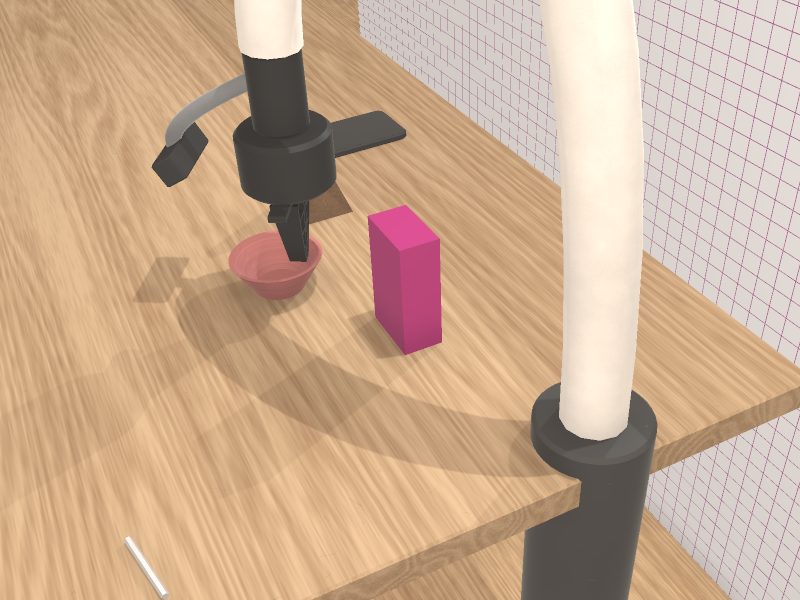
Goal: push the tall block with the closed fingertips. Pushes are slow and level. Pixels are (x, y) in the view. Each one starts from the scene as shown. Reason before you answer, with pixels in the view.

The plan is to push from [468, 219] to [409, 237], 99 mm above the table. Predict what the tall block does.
Center of mass: [405, 280]
The push is 99 mm up, and the edge of the base is 19 mm past the center of mass.
Tipping takes table friction over about 0.2, and most tables have more.
Answer: It starts to tip over.

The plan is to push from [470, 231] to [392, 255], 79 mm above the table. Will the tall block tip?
Center of mass: [405, 280]
The push is 79 mm up, and the edge of the base is 17 mm past the center of mass.
Tipping takes table friction over about 0.2, and most tables have more.
Answer: Yes.
